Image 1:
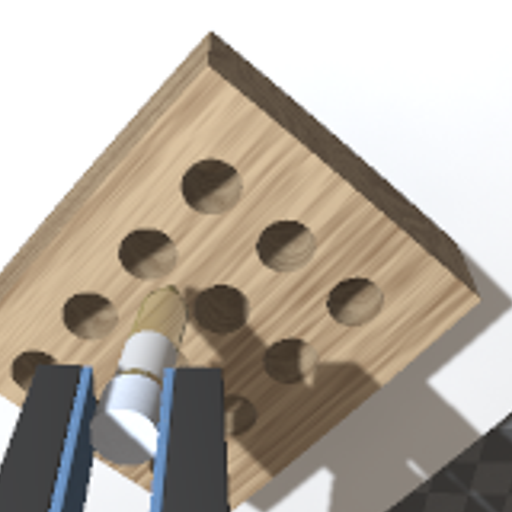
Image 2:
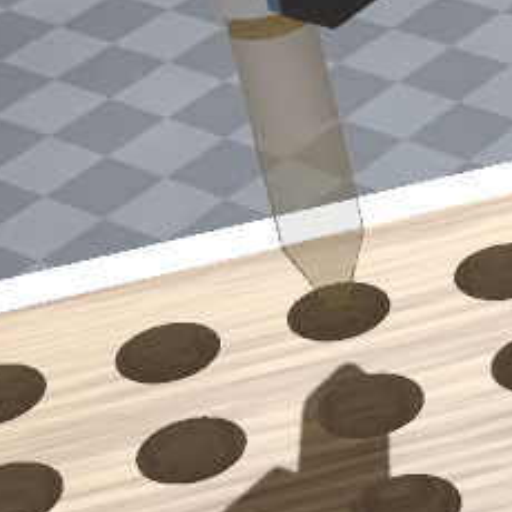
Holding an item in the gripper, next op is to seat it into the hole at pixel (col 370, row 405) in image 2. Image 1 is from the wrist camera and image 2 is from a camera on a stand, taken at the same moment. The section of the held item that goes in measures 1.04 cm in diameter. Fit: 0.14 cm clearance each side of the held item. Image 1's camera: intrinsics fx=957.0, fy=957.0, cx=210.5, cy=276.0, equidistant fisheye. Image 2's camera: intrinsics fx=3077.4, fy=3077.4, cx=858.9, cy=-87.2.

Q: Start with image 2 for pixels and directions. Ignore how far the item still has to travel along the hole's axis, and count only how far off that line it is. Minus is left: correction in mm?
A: 1.7 mm
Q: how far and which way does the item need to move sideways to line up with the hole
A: 1.7 mm right
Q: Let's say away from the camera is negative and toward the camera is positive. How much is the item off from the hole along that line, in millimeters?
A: -14.0 mm
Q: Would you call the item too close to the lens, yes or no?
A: No
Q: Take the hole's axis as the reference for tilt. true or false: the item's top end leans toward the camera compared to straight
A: false
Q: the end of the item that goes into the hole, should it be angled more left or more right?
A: left
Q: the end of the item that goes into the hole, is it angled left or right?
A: right
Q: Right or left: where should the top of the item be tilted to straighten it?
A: right
